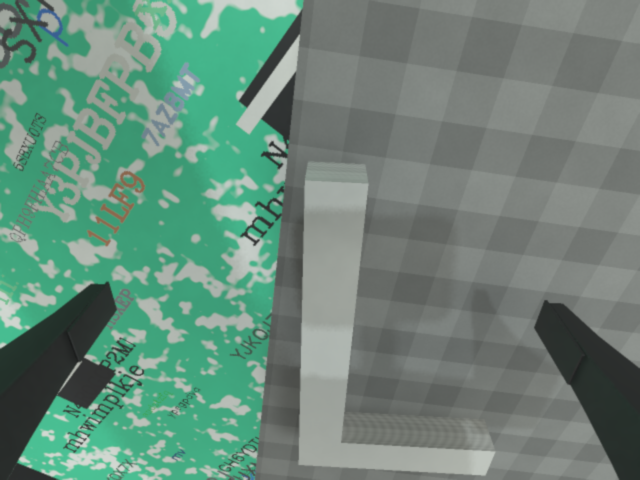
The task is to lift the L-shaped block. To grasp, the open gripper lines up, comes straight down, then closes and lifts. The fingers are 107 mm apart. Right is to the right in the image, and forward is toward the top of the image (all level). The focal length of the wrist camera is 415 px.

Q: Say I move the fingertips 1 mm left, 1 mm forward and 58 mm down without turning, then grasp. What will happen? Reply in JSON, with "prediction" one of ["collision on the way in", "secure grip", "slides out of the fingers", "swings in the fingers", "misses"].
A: {"prediction": "secure grip"}

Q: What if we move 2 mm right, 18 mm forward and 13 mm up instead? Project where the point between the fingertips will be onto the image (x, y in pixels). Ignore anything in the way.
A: (333, 276)

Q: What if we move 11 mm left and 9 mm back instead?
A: (283, 331)
